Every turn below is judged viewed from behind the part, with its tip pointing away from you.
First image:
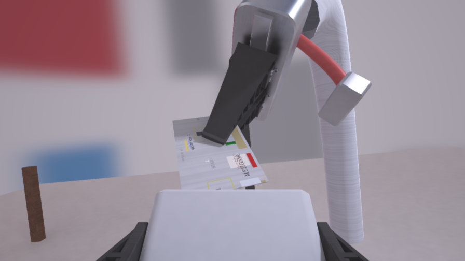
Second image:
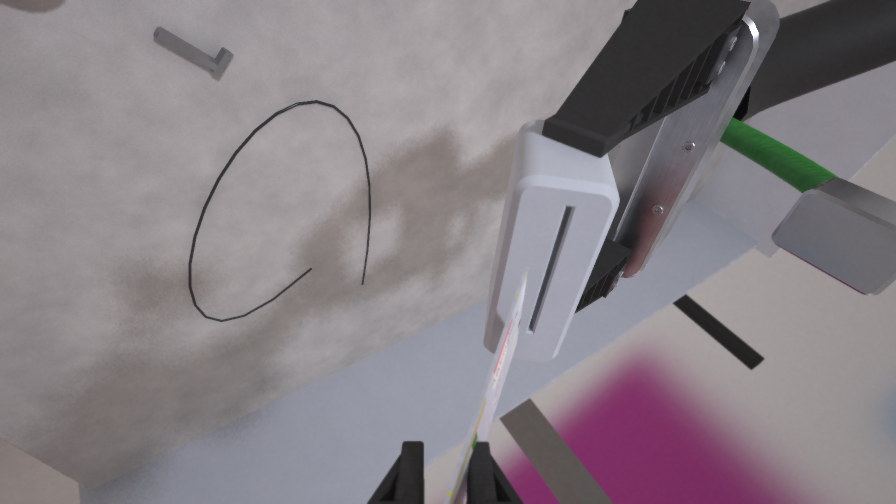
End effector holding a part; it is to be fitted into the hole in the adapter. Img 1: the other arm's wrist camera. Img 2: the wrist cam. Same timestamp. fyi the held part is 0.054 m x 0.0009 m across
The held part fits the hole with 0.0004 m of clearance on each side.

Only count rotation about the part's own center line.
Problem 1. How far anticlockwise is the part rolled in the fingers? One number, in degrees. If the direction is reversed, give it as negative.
5
